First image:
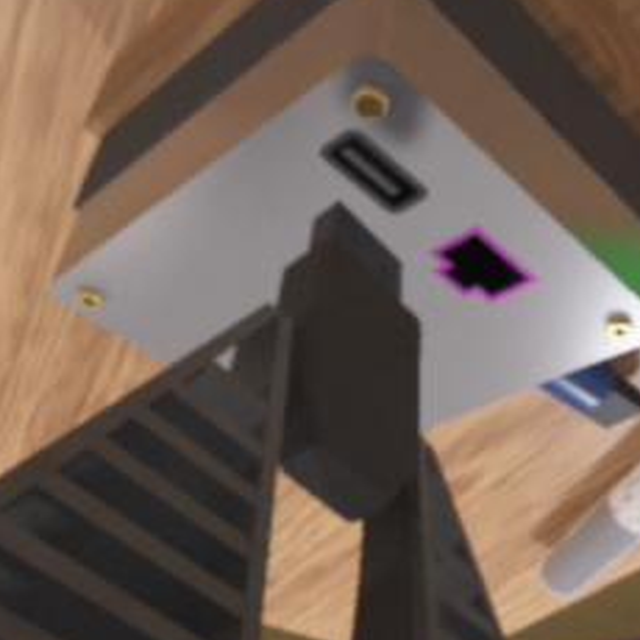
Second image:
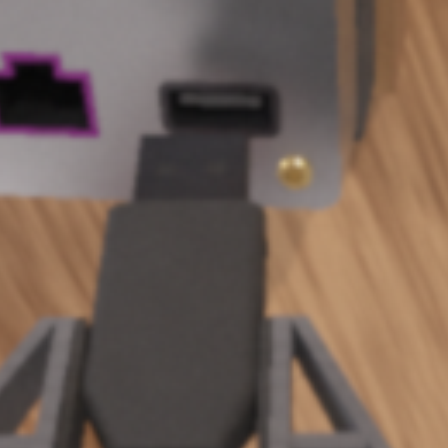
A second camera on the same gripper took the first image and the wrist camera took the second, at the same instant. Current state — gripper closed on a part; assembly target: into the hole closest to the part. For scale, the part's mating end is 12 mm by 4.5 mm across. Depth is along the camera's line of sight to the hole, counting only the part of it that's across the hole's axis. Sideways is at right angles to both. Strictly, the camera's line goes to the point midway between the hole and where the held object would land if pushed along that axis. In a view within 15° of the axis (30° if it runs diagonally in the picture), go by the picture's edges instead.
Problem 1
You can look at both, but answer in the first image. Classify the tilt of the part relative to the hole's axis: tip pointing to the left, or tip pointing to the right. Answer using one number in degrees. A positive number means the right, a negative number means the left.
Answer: -2
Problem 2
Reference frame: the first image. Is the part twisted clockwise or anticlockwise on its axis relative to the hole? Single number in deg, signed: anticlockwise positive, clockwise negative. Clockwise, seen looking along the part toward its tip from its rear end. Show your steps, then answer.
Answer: Across its tip, its midline runs from (325, 208) to (390, 272)
Matched to the hole, that would run from (324, 209) to (391, 271)
So it's rolled about 2° clockwise
=> -2
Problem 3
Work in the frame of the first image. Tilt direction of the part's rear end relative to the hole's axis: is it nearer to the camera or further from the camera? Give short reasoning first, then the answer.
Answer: If it were straight, the part would be seen about 48° from end-on
It's seen about 33° from end-on
Its rear end leans 48 - 33 = 15° nearer to the camera, so its tip points further from the camera
=> Nearer
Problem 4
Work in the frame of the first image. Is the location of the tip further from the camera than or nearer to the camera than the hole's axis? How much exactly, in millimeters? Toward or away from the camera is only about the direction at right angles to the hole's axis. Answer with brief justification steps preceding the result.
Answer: The first image: tip at (358, 241), hole at (374, 173)
The second image: tip at (196, 147), hole at (219, 109)
Let g be the gap along the axis, d the offset away from the first image's camera, and s the offset to the right in the first image
s ≈ -0.5 mm
In the first image it looks 8.5 mm out along the axis: 0.69 g + 0.72 d = 8.5
In the second image it looks 4.9 mm out along the axis: 0.51 g - 0.39 d + 0.77 s = 4.9
Solving: g = 11.2 mm, d = 1.1 mm
=> 1.1 mm further
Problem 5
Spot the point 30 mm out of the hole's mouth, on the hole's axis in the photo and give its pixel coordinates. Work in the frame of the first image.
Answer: (342, 359)
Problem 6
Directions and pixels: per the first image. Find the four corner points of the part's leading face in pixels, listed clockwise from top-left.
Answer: (312, 218), (339, 198), (404, 262), (377, 281)
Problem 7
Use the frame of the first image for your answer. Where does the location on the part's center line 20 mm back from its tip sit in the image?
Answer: (349, 341)
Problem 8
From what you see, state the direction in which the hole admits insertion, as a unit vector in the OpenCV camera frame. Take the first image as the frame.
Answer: [0.10, -0.81, 0.58]
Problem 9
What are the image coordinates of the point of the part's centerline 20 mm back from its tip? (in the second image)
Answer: (184, 284)
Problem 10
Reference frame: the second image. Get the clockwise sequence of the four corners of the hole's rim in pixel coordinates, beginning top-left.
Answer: (166, 89), (270, 92), (272, 130), (171, 126)
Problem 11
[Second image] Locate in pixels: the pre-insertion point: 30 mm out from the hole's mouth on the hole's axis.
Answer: (159, 252)
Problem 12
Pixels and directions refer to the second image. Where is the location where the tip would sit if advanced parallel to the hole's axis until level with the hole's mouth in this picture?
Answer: (216, 101)
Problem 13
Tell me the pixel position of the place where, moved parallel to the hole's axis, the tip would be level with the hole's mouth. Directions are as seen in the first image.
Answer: (370, 178)
